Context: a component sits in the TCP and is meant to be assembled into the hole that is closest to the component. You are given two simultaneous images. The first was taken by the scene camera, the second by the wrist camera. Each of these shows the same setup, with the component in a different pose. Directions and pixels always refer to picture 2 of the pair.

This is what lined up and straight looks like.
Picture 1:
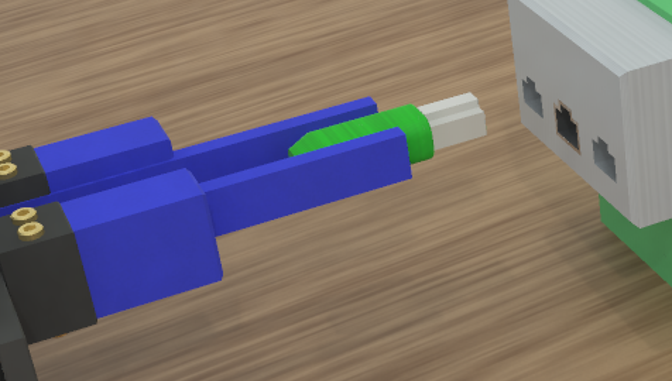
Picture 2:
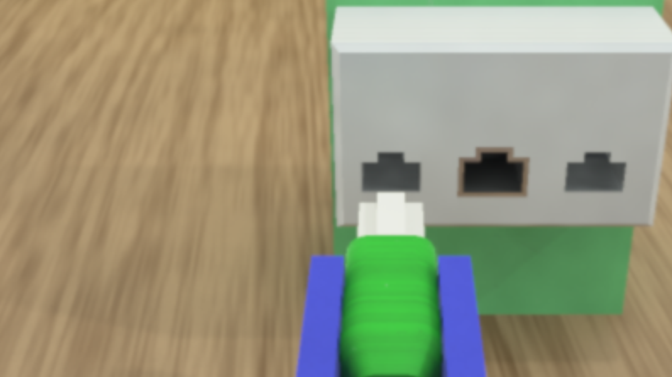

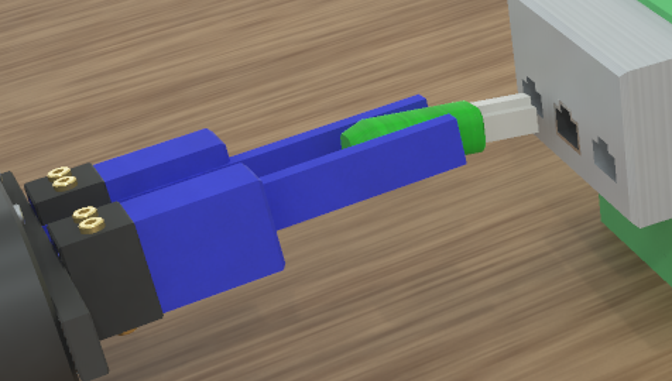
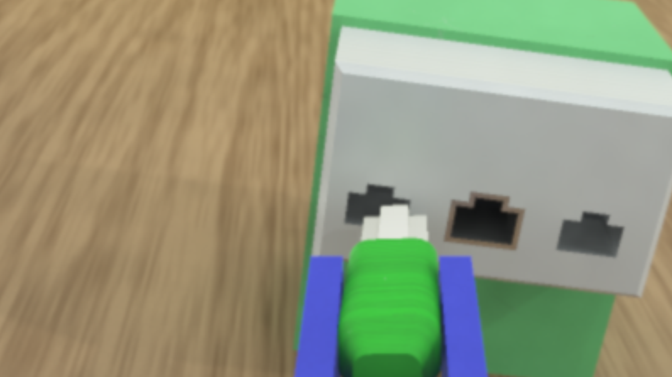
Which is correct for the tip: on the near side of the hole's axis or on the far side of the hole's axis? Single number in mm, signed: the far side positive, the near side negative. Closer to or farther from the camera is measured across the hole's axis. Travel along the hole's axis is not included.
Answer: 2.7
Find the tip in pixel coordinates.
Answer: x=396, y=232

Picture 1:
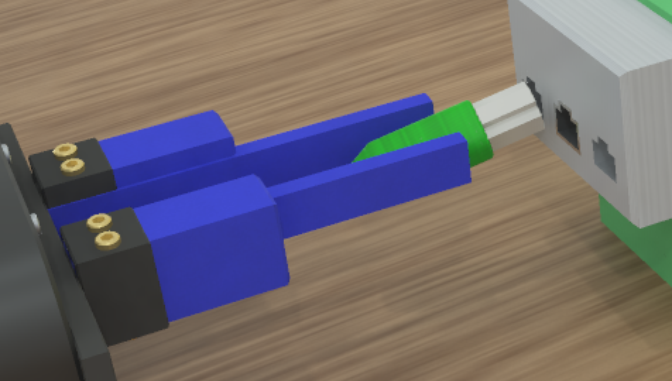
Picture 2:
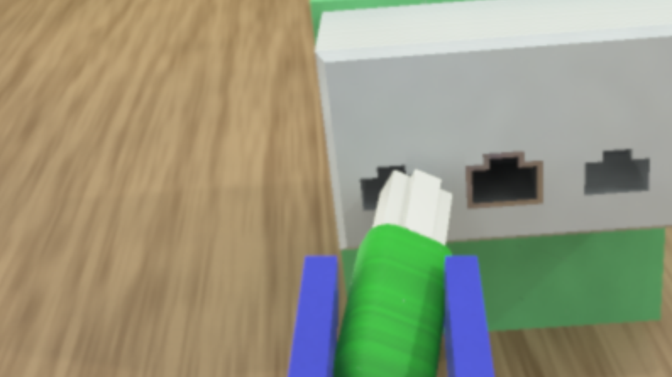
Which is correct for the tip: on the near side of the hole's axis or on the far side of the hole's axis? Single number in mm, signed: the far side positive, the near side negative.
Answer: -0.6
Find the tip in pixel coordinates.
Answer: x=416, y=192

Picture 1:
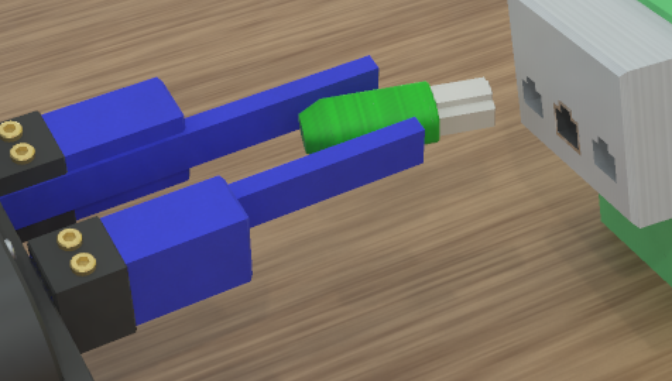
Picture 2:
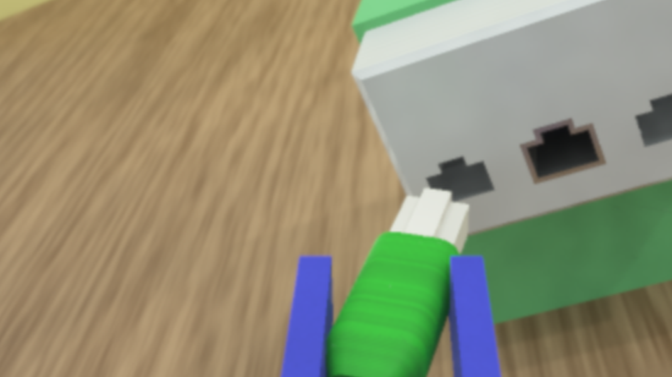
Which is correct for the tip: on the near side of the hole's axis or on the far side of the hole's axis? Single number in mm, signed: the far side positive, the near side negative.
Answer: 1.0
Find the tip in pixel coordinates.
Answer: x=437, y=214
